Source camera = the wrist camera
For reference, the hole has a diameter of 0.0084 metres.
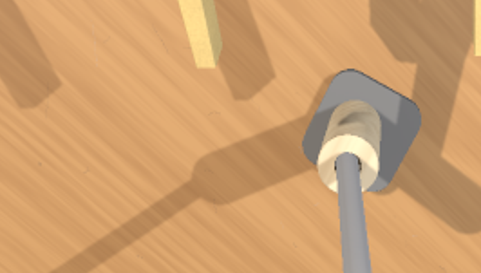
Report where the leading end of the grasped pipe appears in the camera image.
(346, 162)
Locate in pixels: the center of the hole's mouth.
(347, 165)
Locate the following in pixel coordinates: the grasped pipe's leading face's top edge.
(346, 152)
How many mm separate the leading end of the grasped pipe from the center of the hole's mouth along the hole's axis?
Unclear when looking along the axis: about 0 to 21 mm. A side view would settle it.
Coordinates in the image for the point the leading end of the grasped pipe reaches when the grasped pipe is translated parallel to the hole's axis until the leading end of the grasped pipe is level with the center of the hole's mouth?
(347, 161)
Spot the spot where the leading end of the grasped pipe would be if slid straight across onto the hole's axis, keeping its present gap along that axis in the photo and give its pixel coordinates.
(347, 167)
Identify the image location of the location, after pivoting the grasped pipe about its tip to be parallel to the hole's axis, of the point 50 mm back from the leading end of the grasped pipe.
(337, 210)
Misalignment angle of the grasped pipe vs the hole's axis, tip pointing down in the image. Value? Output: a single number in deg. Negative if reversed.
-8
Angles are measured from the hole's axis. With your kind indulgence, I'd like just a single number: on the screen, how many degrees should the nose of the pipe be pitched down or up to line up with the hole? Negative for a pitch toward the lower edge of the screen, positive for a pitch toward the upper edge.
-8°
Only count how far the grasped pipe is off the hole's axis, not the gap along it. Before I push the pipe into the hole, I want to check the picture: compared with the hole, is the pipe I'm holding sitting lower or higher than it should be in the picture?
higher
